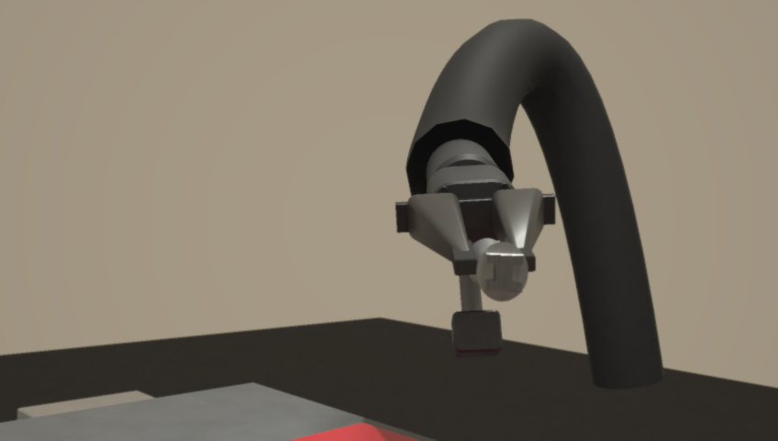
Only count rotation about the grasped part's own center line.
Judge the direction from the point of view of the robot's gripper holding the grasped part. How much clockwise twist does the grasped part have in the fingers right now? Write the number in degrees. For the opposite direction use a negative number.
-5
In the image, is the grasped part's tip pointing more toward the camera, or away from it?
Toward
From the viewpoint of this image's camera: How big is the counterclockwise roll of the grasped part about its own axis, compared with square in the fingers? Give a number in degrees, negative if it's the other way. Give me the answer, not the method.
-5
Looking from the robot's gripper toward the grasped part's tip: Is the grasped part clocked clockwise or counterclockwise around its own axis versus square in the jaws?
Counterclockwise
